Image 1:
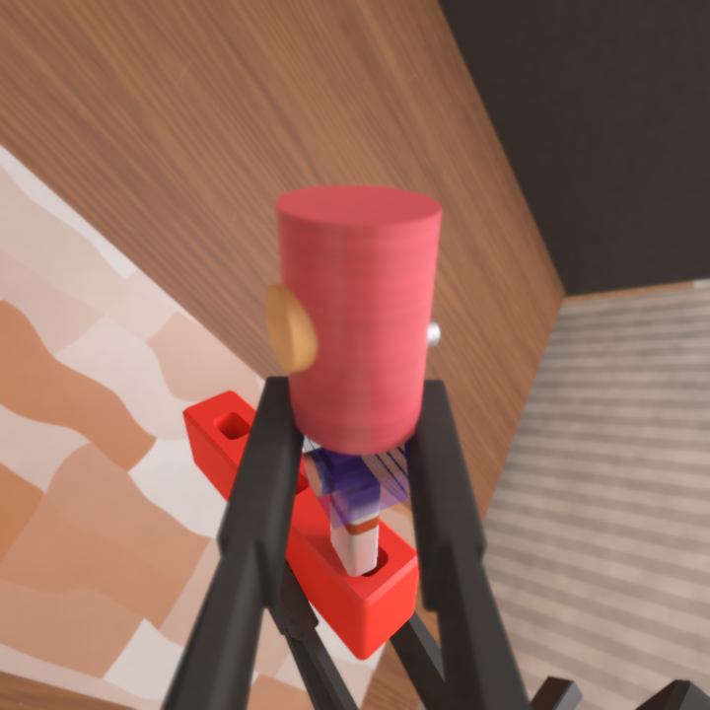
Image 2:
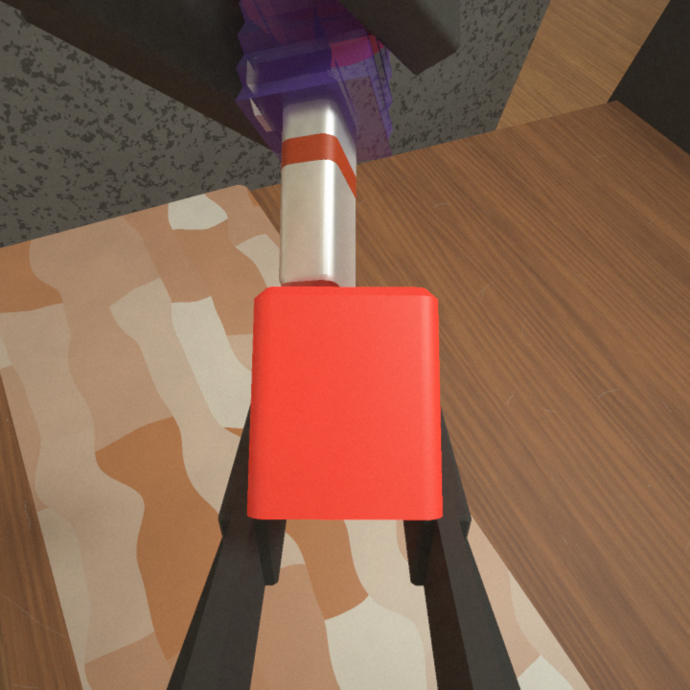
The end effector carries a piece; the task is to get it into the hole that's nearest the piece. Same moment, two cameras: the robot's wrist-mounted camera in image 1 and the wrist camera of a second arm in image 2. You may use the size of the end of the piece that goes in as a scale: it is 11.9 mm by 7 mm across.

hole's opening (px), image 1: (359, 550)
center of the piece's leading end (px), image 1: (353, 552)
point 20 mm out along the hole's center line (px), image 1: (361, 489)
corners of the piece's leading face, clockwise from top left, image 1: (329, 539), (355, 528), (377, 566), (350, 579)
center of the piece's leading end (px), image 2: (319, 293)
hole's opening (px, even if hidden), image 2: (339, 307)
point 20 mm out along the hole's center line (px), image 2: (340, 157)
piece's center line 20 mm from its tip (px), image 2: (321, 143)
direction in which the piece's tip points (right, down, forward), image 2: [0.00, 0.99, -0.13]
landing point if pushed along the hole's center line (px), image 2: (319, 307)
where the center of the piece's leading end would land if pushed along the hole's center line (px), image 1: (353, 557)
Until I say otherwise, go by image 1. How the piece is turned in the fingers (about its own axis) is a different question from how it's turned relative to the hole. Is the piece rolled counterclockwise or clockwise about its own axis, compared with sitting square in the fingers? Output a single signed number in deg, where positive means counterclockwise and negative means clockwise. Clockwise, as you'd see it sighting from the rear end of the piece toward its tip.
+27.2
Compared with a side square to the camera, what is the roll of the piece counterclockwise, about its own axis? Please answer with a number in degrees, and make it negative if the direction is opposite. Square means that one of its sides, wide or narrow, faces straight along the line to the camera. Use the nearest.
+26.9
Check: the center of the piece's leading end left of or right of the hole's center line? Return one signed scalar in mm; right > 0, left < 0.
-1.5
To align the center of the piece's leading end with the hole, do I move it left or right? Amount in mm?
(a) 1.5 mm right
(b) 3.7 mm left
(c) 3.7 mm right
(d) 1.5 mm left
a
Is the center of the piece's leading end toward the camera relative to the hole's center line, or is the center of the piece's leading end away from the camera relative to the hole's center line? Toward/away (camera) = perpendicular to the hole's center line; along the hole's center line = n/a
toward
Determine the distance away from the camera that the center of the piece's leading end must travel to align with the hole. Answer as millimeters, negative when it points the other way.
+1.9
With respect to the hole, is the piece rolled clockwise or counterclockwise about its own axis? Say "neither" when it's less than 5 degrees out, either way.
clockwise
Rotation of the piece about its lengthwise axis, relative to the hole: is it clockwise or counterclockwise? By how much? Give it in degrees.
clockwise, 15.1 degrees
